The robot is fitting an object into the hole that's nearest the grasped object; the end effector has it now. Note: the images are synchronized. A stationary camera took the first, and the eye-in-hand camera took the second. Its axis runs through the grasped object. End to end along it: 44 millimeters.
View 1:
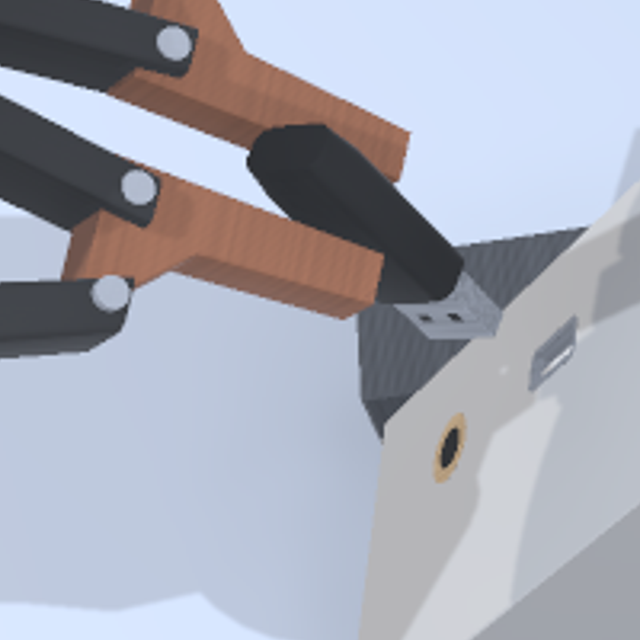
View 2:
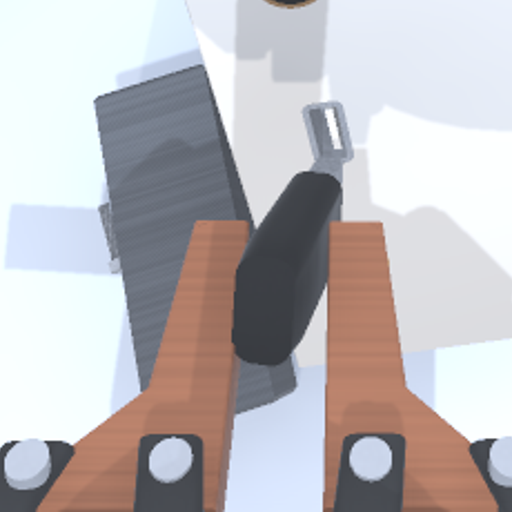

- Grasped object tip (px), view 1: [467, 326]
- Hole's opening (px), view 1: [553, 354]
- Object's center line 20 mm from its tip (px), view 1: [388, 248]
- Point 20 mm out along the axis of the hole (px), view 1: [427, 312]
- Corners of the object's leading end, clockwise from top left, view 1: [440, 315], [505, 312], [495, 338], [430, 340]
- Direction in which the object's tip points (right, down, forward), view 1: [0.42, 0.51, 0.75]
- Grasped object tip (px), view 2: [328, 193]
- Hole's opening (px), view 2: [328, 133]
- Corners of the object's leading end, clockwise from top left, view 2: [317, 156], [343, 159], [339, 231], [313, 228]
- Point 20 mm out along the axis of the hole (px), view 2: [327, 224]
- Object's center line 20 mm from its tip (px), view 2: [303, 238]
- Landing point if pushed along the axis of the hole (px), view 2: [328, 134]
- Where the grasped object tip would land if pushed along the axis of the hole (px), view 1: [552, 355]
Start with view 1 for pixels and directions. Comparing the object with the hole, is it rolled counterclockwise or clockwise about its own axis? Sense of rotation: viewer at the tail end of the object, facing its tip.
Clockwise
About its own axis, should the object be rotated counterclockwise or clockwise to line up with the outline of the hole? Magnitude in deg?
11 degrees counterclockwise
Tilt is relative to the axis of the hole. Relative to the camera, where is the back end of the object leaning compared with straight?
Toward the camera
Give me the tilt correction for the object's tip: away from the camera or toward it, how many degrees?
Toward the camera, 24°
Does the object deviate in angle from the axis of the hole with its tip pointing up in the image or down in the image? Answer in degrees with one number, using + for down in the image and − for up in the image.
20
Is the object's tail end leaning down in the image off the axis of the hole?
No
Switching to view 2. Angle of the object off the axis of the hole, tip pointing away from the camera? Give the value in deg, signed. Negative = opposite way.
29
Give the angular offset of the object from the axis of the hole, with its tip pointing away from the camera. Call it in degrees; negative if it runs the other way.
29
